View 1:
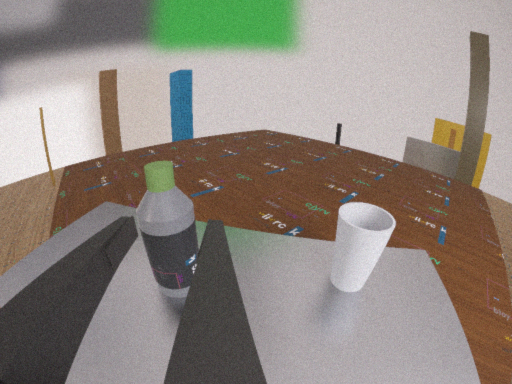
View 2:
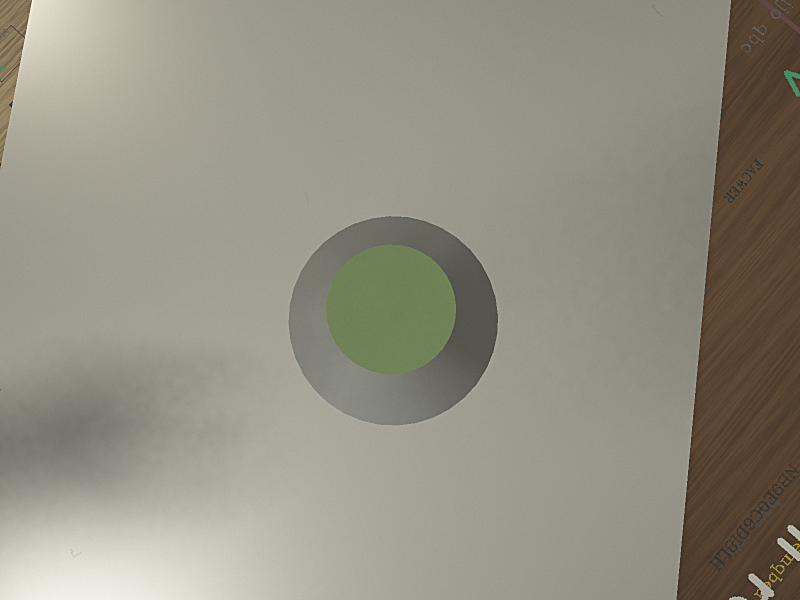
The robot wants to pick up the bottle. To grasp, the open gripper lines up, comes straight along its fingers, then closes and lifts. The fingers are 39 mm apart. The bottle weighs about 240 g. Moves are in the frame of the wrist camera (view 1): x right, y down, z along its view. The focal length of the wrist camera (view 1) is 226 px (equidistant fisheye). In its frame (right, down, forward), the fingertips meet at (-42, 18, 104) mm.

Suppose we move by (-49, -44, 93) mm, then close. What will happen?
It's held firmly, and lifts cleanly.

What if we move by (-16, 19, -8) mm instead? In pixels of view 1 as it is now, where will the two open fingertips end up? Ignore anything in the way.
(106, 261) and (174, 270)

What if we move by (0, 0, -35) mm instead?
(93, 238) and (188, 246)

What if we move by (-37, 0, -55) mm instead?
(7, 236) and (63, 250)

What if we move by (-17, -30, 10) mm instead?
(119, 170) and (180, 169)

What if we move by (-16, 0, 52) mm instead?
(152, 215) and (202, 217)

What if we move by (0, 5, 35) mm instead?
(162, 225) and (220, 227)

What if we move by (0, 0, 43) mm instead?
(167, 217) and (222, 218)

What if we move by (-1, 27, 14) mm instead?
(150, 266) and (215, 271)
